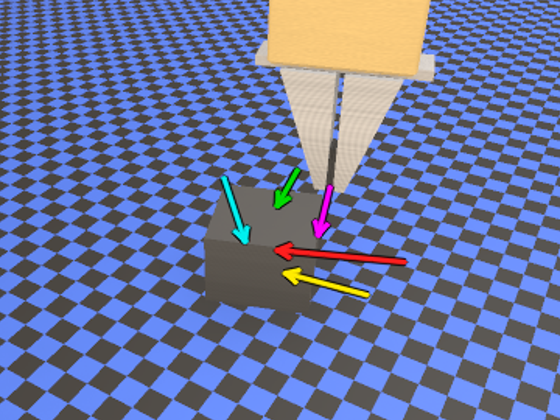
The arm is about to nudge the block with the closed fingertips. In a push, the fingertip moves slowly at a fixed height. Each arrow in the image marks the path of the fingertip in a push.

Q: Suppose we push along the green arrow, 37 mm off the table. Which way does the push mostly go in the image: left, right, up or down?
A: down

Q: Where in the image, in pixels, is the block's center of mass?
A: [264, 246]

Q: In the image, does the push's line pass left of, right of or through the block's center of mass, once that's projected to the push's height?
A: Through it

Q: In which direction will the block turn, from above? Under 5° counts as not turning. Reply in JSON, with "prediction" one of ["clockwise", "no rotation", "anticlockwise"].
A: {"prediction": "no rotation"}
